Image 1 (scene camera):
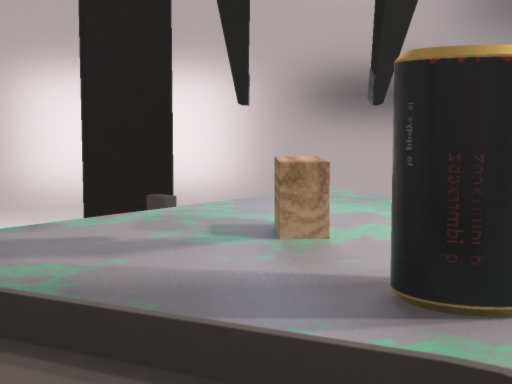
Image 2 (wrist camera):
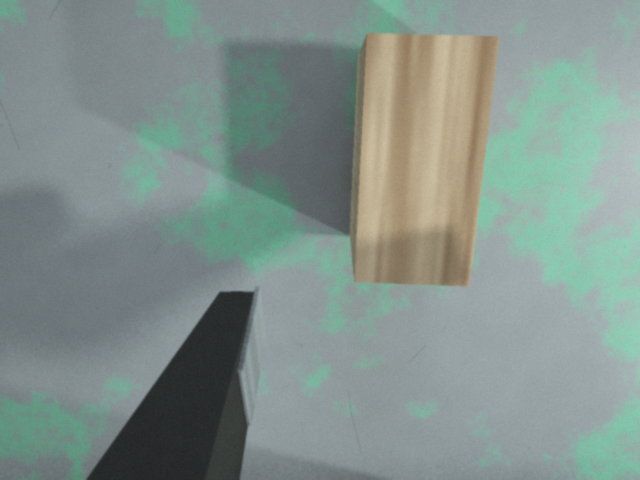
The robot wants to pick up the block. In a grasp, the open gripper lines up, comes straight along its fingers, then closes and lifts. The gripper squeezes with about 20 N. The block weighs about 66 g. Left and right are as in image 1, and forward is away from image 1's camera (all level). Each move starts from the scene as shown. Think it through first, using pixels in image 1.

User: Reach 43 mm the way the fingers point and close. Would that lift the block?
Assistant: Open fingertips: (247, 162) and (364, 161)
Their height above the table: 50 mm
Way in: clear.
The fingers overlap it by 4 mm from their tips.
Width at the pads: 32 mm
Once gripped, the pads press on it head-on.
Weight: about 66 g
Center of mass: (300, 195)
The pads can hold that.
Answer: Yes.

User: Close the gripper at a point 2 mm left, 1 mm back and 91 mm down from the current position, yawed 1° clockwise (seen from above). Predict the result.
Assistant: Open fingertips: (246, 238) and (365, 237)
Their height above the table: 0 mm
Way in: a finger hits the table at (245, 240).
Answer: A finger hits the table on the way in.

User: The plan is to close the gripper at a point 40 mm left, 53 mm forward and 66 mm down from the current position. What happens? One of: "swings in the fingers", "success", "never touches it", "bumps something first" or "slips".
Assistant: Open fingertips: (195, 193) and (303, 192)
Their height above the table: 25 mm
Way in: a finger hits the block at (307, 158).
Answer: bumps something first
